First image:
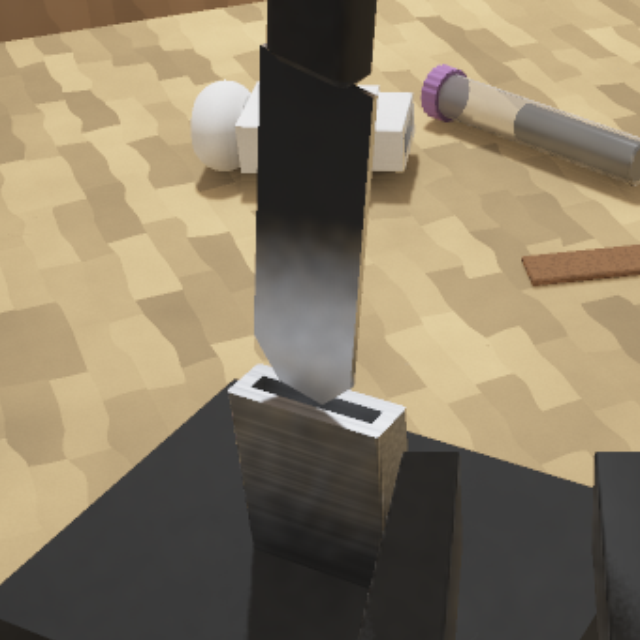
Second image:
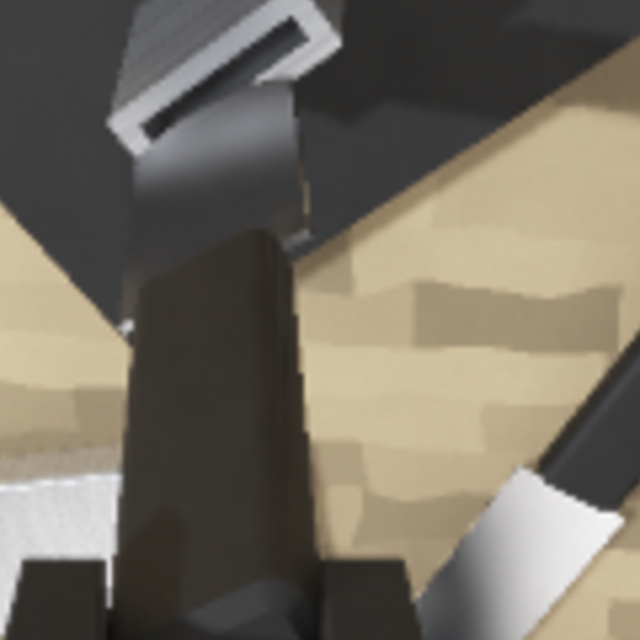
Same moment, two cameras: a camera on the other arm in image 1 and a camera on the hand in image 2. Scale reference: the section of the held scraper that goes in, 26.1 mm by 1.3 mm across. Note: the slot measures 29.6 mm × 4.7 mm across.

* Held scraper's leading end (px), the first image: (301, 391)
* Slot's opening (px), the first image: (316, 399)
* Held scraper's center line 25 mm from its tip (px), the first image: (306, 288)
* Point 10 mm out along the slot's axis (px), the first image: (311, 359)
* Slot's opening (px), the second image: (222, 83)
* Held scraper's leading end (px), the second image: (213, 104)
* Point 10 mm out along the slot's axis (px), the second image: (218, 112)
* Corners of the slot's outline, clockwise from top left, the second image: (137, 126), (291, 14), (310, 39), (157, 149)
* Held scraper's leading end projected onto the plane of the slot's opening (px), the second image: (214, 99)
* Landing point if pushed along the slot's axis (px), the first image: (302, 399)
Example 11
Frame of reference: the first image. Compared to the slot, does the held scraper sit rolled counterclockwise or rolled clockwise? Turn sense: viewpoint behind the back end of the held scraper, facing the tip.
Clockwise
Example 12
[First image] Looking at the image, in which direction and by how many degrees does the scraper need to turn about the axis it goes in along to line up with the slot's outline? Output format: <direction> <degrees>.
counterclockwise 9
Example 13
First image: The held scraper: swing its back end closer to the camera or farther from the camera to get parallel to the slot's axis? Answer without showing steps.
Farther
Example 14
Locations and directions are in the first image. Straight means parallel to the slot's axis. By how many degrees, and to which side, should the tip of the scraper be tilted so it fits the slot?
8° to the right
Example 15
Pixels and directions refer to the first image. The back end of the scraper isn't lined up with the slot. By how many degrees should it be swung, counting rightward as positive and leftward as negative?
-8°
